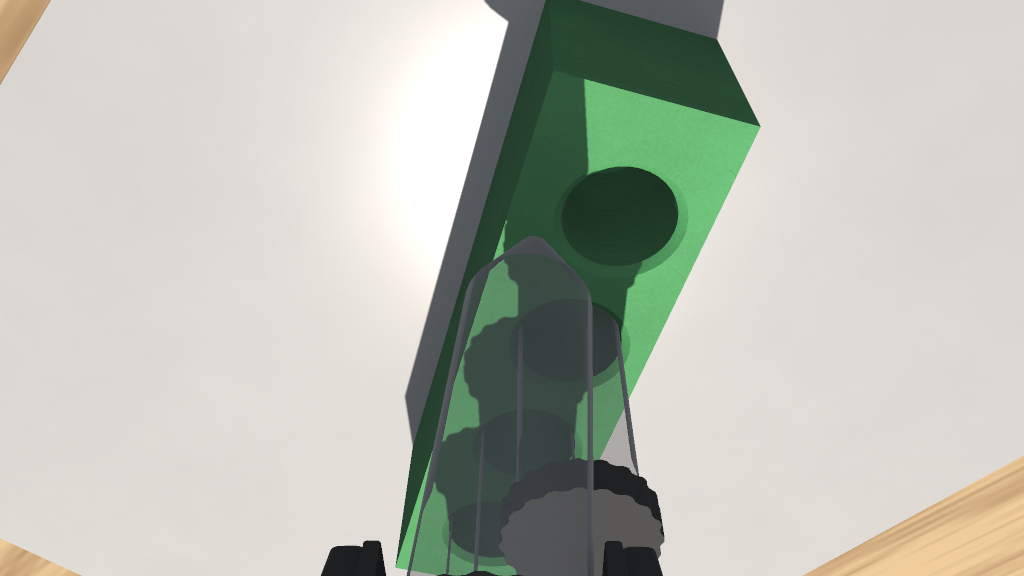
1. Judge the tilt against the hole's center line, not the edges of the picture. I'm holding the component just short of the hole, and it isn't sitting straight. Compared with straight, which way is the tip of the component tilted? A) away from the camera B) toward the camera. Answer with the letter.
A
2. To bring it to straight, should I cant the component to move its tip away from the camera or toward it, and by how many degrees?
Tip toward the camera, 3°
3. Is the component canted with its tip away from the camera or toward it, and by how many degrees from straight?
Tip away from the camera, 3°
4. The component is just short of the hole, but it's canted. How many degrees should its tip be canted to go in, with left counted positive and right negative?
+3°
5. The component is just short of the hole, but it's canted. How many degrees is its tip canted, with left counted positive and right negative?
-3°
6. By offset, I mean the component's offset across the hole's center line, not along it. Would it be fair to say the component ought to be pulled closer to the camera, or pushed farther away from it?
pulled
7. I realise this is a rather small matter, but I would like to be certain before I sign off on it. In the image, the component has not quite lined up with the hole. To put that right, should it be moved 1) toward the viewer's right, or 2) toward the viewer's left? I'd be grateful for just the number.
1
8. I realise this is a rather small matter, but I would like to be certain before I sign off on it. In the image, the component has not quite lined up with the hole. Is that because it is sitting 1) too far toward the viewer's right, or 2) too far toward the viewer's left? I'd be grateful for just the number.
2
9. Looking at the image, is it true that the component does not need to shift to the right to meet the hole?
No
